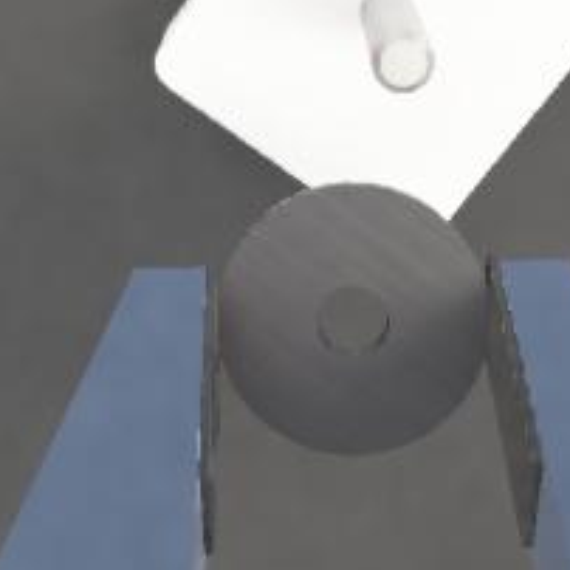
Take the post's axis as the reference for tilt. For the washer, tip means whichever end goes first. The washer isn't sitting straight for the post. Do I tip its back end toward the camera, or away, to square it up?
Away
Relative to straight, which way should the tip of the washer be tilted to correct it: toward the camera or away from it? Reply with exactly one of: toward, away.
toward
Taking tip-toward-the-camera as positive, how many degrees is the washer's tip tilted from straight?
-13 degrees
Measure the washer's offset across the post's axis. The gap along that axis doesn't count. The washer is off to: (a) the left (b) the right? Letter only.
a
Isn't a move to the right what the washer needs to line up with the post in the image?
Yes
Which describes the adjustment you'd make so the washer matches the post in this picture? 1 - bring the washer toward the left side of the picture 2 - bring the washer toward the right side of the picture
2
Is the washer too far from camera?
Yes
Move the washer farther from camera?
No
